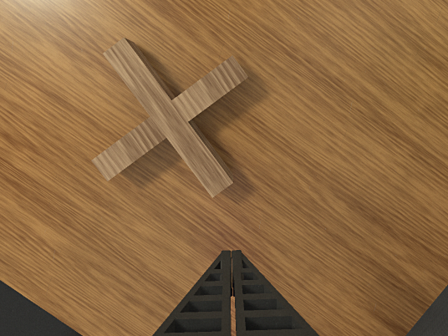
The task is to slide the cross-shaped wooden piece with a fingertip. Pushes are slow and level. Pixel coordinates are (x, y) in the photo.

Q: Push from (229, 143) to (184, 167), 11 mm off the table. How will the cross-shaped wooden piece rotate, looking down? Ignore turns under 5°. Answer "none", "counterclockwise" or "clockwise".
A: clockwise
